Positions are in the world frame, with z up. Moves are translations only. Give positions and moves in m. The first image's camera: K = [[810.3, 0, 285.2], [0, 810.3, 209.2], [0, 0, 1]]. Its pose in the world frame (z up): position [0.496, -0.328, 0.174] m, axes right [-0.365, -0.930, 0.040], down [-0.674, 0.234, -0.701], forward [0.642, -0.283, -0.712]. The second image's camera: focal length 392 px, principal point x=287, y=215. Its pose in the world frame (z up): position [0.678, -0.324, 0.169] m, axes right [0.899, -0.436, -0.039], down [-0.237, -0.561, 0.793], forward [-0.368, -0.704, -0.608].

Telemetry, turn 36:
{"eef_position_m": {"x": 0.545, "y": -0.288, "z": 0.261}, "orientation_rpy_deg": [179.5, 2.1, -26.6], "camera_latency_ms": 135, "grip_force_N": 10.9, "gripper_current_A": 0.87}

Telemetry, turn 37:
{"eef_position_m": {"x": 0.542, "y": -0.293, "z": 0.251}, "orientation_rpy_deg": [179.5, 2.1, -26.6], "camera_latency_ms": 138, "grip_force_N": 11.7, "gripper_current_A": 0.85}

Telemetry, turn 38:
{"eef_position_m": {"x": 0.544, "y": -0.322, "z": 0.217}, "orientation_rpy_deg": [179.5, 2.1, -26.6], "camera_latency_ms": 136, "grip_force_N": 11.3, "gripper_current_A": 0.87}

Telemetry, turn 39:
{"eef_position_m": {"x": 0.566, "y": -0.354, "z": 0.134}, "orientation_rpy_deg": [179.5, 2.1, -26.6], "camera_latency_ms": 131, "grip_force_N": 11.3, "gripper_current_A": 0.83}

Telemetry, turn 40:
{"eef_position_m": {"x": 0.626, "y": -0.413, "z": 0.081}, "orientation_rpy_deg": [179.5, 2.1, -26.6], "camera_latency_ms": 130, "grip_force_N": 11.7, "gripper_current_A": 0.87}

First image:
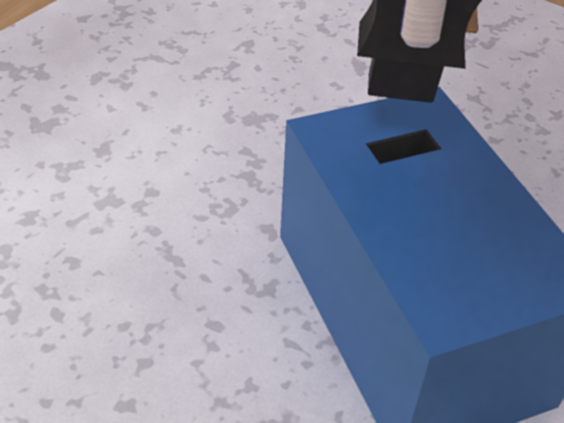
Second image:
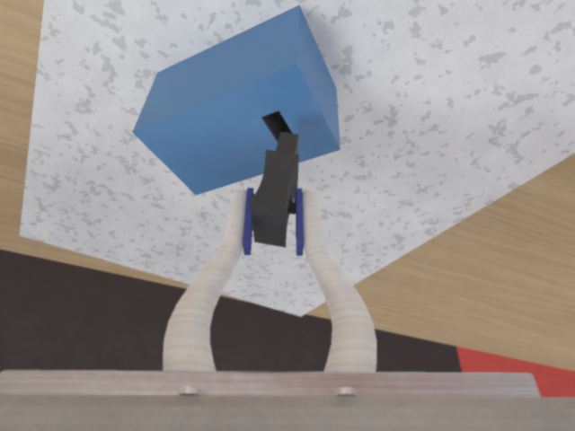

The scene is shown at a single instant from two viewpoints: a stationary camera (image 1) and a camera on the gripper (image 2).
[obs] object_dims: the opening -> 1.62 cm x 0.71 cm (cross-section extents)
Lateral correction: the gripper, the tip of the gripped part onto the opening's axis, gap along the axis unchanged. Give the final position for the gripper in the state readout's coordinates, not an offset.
{"x": 0.621, "y": -0.413, "z": 0.081}

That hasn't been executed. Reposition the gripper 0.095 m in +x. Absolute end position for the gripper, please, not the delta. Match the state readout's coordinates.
{"x": 0.721, "y": -0.413, "z": 0.081}
